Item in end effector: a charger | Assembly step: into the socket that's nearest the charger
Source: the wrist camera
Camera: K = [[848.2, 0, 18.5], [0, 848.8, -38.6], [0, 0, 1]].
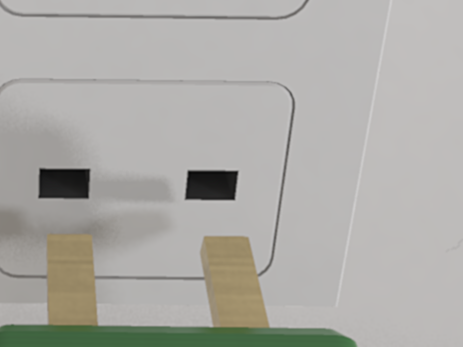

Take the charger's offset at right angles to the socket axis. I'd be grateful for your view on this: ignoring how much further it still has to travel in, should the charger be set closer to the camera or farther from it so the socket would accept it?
closer

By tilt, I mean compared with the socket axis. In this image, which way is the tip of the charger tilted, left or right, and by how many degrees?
Right, 4.4 degrees

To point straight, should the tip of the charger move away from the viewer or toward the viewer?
away

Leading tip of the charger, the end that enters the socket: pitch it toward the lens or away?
Away

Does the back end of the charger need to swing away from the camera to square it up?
No
